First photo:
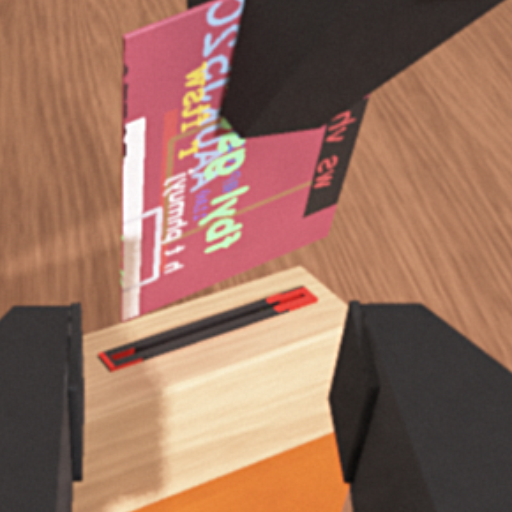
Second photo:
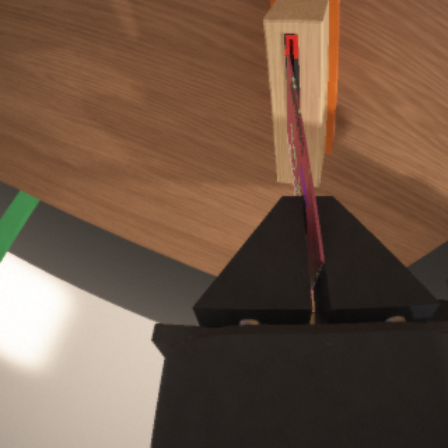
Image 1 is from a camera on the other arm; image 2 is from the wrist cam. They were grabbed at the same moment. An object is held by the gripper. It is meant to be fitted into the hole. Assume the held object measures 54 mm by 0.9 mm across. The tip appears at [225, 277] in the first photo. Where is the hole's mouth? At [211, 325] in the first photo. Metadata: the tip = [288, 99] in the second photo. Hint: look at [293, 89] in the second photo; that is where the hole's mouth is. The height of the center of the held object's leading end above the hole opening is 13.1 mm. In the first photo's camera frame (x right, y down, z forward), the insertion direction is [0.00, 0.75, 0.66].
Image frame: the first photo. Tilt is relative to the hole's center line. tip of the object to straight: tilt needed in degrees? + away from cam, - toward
-20.0°

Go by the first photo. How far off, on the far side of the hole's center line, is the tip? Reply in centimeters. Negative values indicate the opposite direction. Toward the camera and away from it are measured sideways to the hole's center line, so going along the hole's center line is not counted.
+0.17

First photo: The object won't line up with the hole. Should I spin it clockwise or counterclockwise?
Spin it 2.9° counterclockwise.
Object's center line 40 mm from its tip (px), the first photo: [244, 165]
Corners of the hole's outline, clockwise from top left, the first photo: [112, 355], [299, 292], [304, 296], [116, 359]
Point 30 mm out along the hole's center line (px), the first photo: [226, 219]
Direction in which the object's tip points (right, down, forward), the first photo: [0.07, 0.48, 0.87]
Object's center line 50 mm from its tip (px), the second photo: [302, 193]
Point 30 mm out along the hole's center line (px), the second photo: [282, 125]
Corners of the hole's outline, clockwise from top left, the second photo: [289, 40], [292, 40], [296, 131], [293, 131]
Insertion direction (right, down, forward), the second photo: [0.26, -0.78, 0.57]
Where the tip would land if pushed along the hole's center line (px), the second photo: [292, 85]
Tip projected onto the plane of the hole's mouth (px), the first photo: [219, 321]
